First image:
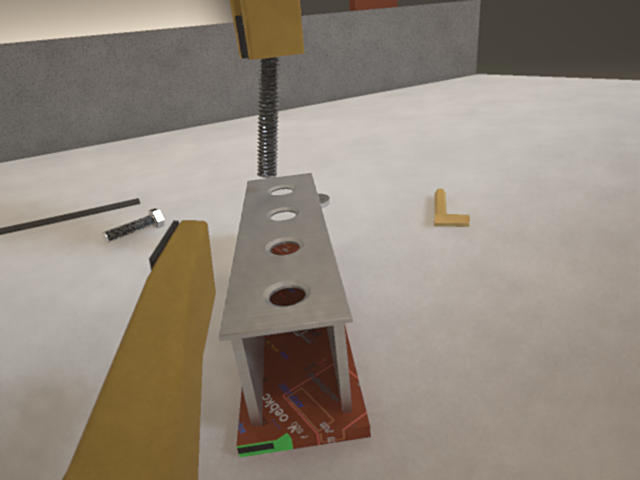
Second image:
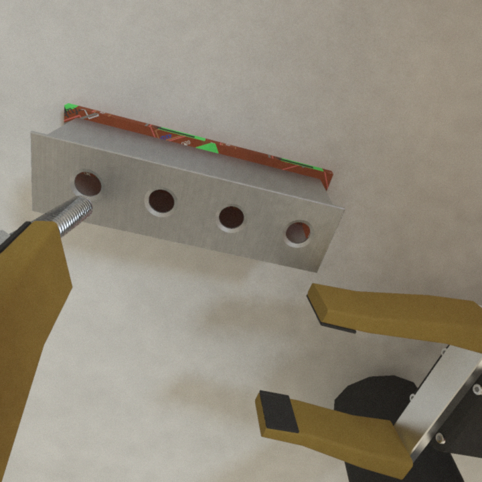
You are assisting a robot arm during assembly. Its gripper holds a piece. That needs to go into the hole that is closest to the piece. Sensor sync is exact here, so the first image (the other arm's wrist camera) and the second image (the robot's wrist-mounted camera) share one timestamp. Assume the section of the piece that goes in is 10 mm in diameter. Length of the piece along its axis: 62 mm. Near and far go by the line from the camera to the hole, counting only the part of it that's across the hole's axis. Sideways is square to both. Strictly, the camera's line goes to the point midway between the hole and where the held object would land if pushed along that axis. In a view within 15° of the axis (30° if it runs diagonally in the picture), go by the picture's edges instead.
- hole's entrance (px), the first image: [281, 189]
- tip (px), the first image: [267, 175]
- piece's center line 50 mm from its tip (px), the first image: [269, 64]
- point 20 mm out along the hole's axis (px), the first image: [275, 150]
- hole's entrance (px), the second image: [87, 185]
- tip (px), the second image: [81, 206]
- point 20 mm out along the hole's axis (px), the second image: [68, 205]
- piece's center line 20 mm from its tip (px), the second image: [59, 221]
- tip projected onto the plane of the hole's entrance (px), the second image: [88, 198]
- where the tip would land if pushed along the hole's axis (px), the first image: [269, 191]

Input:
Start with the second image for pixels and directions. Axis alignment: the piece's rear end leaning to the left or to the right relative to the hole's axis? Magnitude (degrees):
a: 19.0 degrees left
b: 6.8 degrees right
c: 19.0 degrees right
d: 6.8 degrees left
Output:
d

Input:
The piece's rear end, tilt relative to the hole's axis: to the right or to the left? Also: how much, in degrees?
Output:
left, 6.8 degrees

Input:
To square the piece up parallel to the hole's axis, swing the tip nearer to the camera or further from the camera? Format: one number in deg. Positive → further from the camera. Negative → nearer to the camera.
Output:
-7.4

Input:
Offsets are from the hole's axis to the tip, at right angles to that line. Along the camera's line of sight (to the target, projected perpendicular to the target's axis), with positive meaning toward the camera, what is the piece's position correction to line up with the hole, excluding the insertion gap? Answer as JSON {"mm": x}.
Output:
{"mm": 5}

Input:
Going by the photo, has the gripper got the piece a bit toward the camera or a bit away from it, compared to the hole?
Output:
A bit away from the camera, 5 mm.
